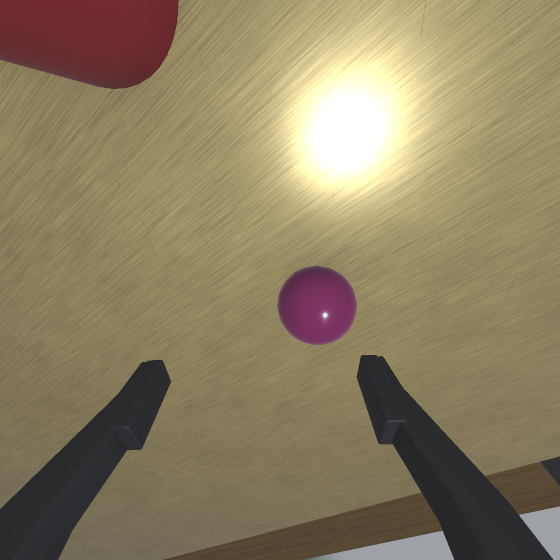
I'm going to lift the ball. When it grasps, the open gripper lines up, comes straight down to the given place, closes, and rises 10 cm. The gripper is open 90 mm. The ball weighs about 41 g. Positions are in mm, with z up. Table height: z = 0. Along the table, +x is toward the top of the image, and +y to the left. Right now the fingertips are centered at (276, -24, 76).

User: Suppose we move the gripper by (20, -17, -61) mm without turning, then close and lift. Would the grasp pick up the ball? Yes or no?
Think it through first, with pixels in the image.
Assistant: Open fingertips: (223, 271) and (362, 268)
Their height above the table: 15 mm
Way in: clear.
The fingers overlap it by 31 mm from their tips.
They only catch its edge, so the first finger pushes it aside.
Answer: No

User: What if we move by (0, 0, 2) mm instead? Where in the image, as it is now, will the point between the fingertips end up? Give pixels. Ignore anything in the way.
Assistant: (262, 371)

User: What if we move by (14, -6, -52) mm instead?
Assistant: (276, 285)

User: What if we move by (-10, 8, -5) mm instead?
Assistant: (249, 374)

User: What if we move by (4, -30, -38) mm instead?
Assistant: (315, 311)
